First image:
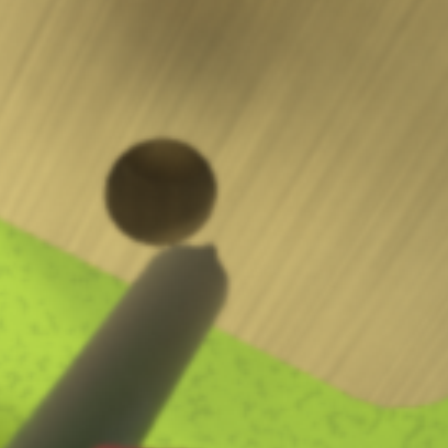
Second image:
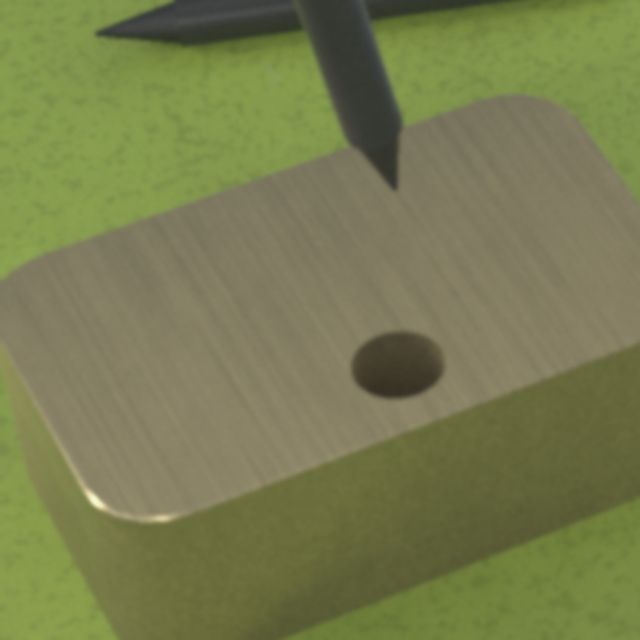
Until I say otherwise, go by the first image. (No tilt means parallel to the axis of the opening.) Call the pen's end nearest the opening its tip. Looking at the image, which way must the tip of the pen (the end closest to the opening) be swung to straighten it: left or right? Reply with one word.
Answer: left
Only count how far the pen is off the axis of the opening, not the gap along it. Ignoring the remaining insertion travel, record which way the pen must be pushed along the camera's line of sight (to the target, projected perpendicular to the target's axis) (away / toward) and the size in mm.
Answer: Away, 2.6 mm
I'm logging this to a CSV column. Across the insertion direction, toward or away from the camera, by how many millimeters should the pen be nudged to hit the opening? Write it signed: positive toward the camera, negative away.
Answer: -2.6
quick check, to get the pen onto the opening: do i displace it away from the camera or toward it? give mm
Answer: away from the camera, 2.6 mm
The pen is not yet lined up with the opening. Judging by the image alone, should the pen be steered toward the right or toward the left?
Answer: Toward the left
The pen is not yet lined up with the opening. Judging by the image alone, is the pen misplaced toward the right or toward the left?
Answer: Toward the right
